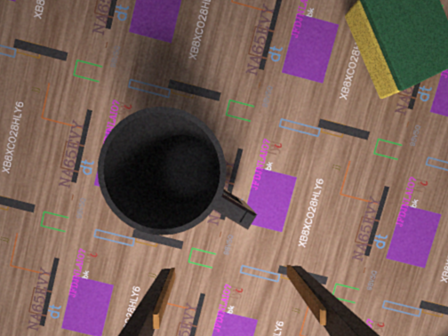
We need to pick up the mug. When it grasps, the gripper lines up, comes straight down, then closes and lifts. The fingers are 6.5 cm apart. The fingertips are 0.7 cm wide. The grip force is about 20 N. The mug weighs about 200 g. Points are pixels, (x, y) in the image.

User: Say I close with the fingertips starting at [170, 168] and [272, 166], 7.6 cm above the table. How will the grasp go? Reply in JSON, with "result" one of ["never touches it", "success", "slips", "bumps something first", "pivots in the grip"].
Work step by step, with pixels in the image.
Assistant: Way in: clear.
The fingers overlap it by 1.1 cm from their tips.
Width at the pads: 0.3 cm
Once gripped, the pads press on it head-on.
Weight: about 200 g
Center of mass: [182, 174], 3.1 cm horizontally from the middle of where it's gripped
The pads can hold that.
Answer: {"result": "success"}
